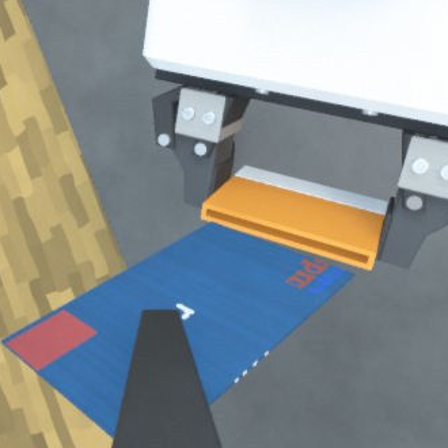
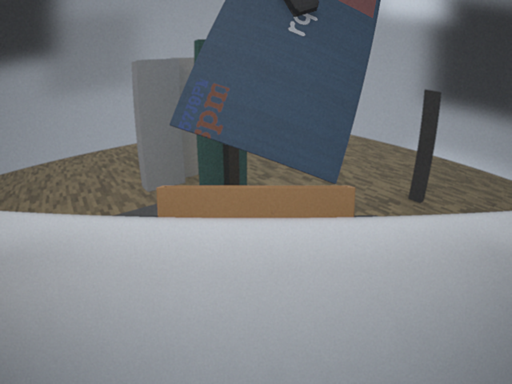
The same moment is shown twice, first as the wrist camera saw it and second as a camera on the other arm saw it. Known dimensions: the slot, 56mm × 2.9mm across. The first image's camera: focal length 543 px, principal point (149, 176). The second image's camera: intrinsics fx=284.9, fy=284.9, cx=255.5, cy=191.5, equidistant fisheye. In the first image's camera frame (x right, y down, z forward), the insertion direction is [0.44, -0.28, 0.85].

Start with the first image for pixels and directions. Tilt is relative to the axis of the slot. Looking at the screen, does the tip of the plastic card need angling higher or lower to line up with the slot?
Lower
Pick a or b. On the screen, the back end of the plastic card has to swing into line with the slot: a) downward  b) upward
b
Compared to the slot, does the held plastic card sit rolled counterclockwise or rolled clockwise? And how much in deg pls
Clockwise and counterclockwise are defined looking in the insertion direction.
Counterclockwise, 8 degrees
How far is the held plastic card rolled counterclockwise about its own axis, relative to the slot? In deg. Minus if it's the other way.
+8
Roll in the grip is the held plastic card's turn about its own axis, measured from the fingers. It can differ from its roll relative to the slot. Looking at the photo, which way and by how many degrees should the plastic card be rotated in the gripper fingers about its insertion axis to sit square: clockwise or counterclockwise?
counterclockwise, 2°
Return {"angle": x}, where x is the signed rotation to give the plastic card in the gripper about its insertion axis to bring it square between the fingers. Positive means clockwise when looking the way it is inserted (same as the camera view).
{"angle": -2}
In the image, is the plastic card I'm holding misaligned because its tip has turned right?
Yes
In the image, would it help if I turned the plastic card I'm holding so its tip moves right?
No
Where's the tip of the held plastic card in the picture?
(276, 245)
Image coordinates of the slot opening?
(282, 234)
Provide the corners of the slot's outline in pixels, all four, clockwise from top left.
(206, 208), (369, 256), (366, 264), (205, 215)
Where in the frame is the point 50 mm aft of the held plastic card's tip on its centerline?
(170, 318)
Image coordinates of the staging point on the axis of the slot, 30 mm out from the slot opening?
(258, 272)
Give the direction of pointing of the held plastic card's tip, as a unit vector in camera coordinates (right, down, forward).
[0.72, -0.31, 0.63]
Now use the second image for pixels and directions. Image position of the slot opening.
(256, 186)
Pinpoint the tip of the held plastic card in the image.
(255, 154)
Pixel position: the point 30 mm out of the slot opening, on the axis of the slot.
(256, 86)
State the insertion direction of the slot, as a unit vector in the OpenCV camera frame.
[0.00, 0.99, 0.12]
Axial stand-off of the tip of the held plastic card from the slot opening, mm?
9.4 mm
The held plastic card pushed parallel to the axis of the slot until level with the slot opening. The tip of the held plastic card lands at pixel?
(255, 186)
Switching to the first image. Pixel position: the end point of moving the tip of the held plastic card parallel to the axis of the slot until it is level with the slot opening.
(283, 234)
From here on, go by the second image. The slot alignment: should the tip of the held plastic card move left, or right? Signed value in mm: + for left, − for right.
-0.2
